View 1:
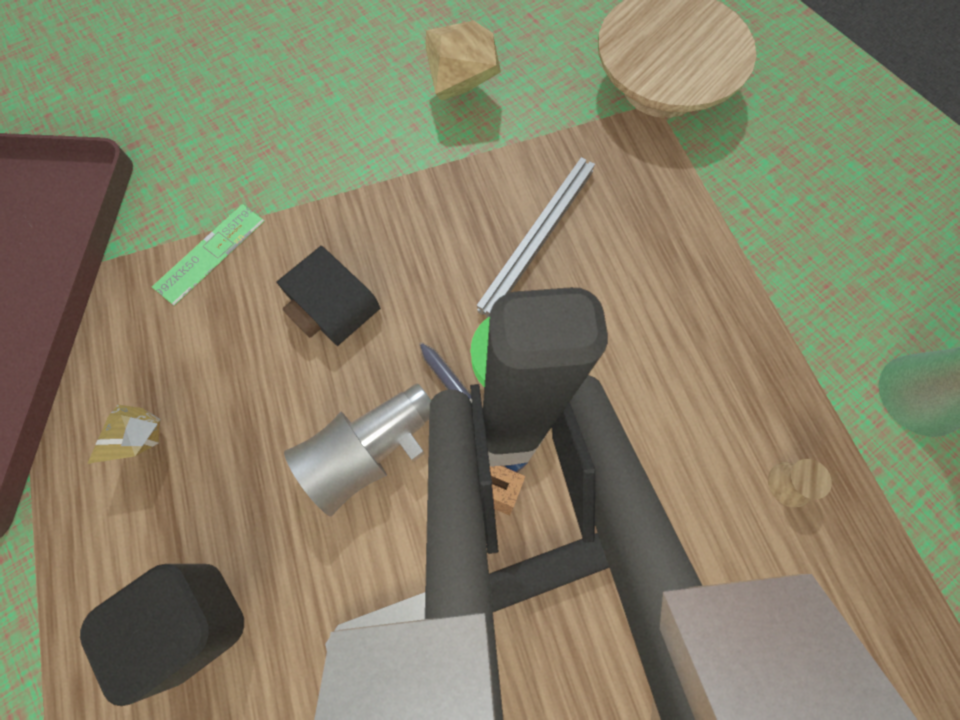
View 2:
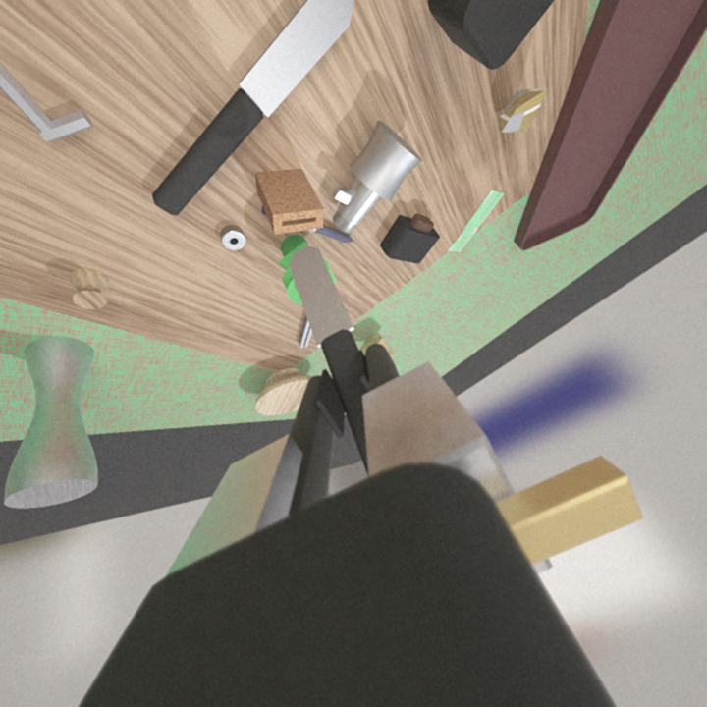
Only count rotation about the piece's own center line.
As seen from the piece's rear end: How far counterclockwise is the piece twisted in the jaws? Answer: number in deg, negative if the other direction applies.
-1
